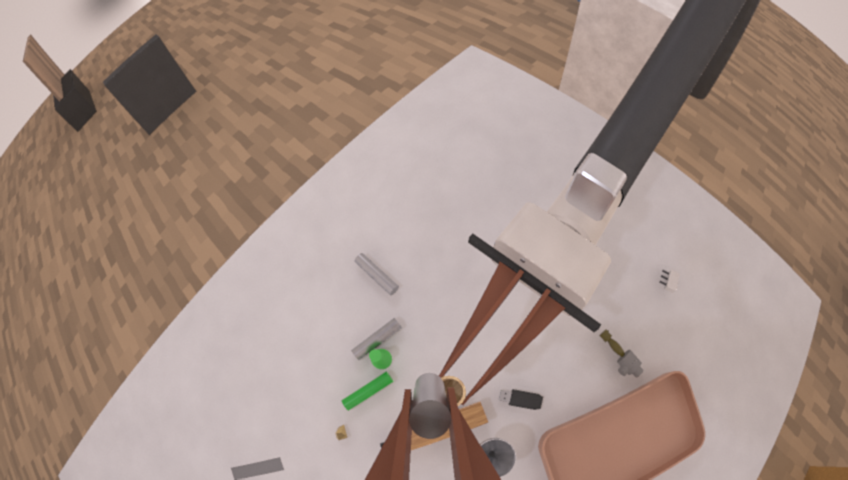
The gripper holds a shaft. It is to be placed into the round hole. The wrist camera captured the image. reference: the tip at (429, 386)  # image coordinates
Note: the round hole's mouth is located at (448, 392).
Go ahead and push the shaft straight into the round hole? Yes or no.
No. Tilt the shaft's tail end 4.4° left and 12.6° toward the top of the picture, pivoting on its tip. Move the shaft 8.6 mm right and 2.7 mm toward the bottom of the picture. Then push it straight in.
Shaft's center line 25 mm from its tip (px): (429, 397)
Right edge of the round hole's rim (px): (463, 391)
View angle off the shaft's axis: 11.4°
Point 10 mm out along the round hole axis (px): (448, 392)
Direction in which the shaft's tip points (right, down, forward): [0.01, 0.19, 0.98]
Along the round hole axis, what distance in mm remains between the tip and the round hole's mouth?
Can't tell exactly from nearly end-on: about 51 to 78 mm. A side view would settle it.
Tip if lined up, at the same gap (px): (446, 391)
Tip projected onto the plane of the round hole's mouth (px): (435, 388)
